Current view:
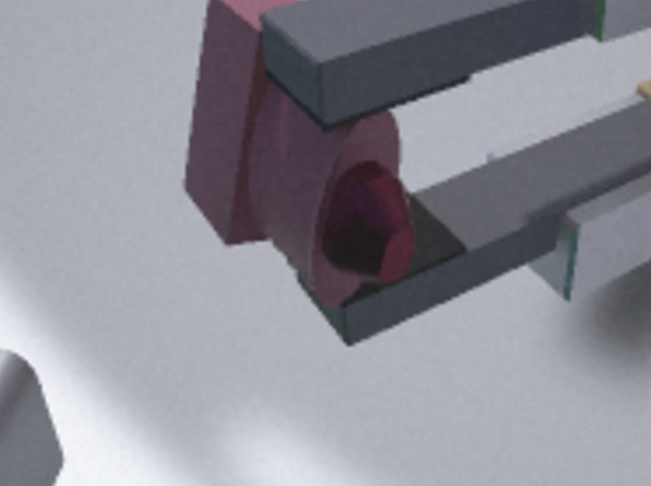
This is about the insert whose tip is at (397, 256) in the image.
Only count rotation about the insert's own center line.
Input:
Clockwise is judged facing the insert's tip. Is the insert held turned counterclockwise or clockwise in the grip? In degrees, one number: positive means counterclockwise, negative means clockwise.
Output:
-18
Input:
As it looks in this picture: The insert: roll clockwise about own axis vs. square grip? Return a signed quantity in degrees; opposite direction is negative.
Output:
18
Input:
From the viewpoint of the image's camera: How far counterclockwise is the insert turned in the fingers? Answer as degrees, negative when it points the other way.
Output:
-18
